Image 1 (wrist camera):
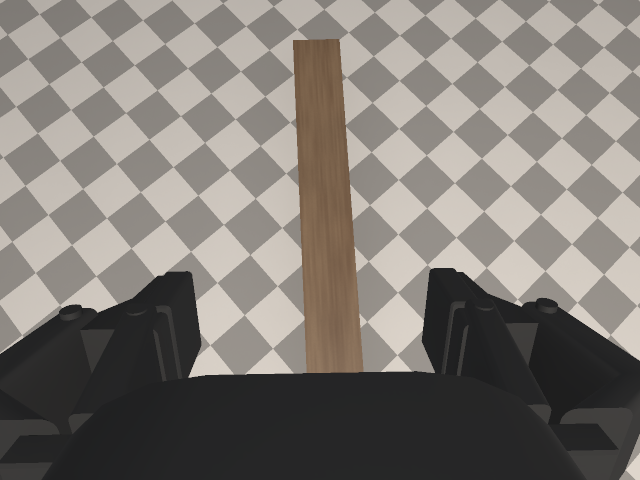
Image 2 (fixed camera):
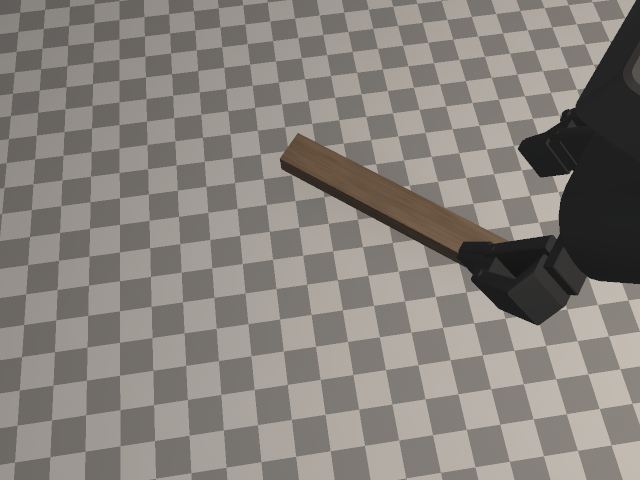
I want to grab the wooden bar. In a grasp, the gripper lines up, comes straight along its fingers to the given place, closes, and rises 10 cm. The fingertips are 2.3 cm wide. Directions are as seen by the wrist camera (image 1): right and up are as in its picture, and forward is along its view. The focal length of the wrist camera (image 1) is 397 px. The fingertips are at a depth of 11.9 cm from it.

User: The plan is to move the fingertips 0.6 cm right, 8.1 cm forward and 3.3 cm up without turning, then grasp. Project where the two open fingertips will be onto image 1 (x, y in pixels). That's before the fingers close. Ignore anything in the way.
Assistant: (259, 215) and (395, 214)

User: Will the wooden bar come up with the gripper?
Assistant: No

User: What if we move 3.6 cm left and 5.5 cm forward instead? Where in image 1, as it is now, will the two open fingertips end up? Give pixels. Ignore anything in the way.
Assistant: (155, 287) and (310, 285)

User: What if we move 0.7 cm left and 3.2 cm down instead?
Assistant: (175, 417) and (403, 412)
